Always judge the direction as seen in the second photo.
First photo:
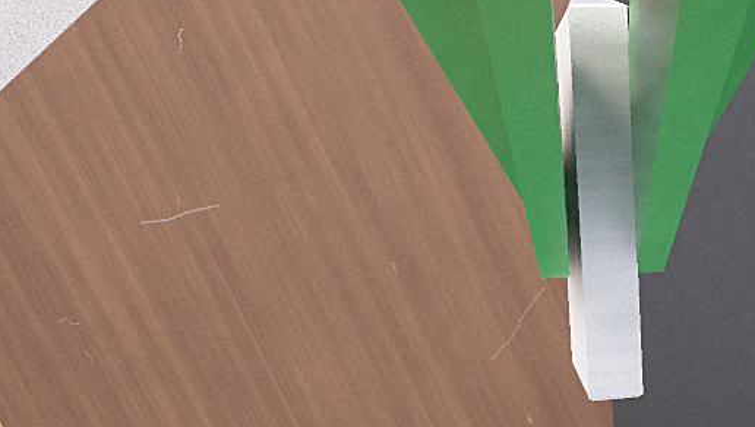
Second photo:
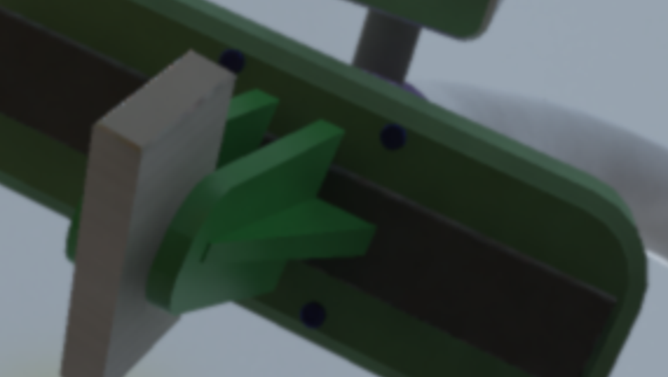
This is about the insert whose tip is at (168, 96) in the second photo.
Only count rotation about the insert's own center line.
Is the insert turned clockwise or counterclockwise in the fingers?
Clockwise
